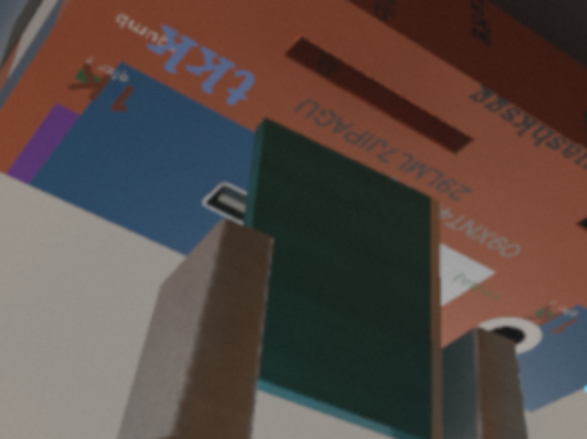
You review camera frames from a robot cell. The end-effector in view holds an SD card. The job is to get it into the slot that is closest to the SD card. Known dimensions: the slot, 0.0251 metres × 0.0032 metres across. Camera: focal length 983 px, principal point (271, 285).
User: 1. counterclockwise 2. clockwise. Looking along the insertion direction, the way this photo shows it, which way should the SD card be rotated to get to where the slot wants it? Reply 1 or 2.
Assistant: 2
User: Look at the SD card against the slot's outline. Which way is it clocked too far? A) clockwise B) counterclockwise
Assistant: B
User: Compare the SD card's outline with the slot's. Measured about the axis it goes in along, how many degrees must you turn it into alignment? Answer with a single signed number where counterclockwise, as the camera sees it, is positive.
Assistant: -3 degrees
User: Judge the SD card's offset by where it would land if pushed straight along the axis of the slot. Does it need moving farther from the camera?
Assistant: No.
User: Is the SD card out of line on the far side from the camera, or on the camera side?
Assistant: On the far side from the camera, 4.5 mm.
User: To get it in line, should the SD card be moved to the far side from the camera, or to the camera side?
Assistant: To the camera side, 4.5 mm.
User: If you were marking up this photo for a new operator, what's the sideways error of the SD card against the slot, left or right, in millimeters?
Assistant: Left, 3.3 mm
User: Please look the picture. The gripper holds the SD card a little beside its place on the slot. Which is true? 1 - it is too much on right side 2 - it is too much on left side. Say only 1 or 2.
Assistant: 2
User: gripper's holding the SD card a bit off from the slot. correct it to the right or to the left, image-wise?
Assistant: to the right
